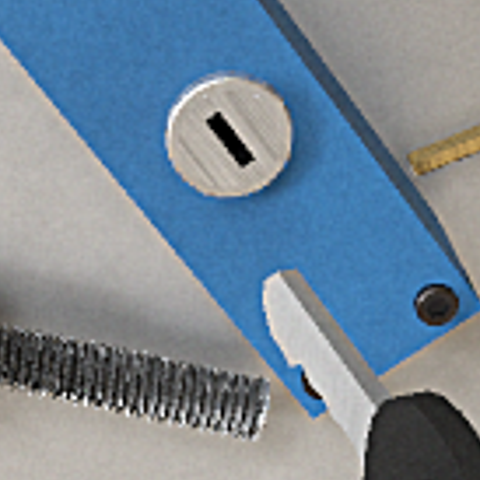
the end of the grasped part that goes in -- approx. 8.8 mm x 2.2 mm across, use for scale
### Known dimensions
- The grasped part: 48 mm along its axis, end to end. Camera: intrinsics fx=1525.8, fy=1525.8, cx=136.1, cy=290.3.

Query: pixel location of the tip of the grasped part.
(273, 289)

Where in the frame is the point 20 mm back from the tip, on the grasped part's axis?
(351, 400)

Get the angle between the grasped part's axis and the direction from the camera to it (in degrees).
42

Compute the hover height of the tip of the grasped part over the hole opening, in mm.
57

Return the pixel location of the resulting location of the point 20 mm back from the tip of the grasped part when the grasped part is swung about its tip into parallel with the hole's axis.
(294, 378)

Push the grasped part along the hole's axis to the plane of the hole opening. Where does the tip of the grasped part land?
(231, 117)

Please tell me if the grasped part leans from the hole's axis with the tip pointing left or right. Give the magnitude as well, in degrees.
14° left

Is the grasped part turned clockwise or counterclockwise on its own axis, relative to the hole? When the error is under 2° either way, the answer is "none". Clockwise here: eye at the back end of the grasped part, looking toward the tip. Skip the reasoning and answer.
clockwise

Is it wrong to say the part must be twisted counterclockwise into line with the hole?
No

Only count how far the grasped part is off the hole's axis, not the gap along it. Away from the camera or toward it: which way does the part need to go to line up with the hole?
away

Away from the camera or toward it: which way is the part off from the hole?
toward

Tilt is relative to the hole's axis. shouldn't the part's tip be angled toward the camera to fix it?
no

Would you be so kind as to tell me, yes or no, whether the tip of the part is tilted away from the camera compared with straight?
No
